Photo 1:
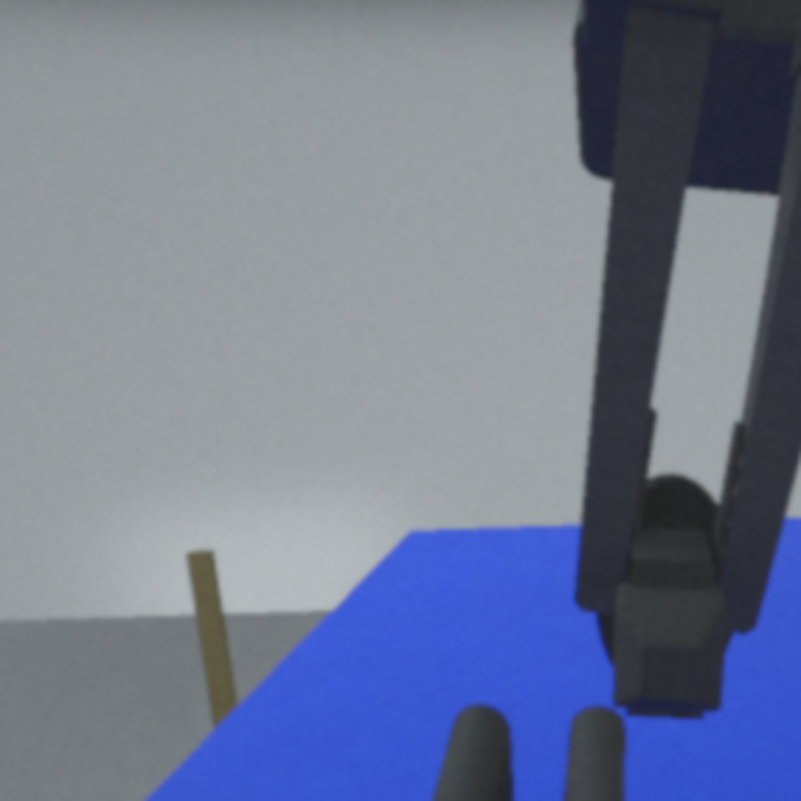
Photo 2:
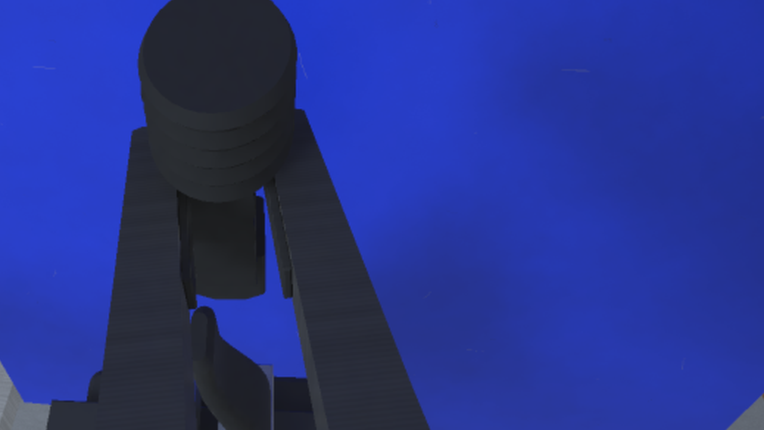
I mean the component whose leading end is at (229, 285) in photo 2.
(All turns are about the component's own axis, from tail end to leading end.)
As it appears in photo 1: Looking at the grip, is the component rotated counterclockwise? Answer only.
yes
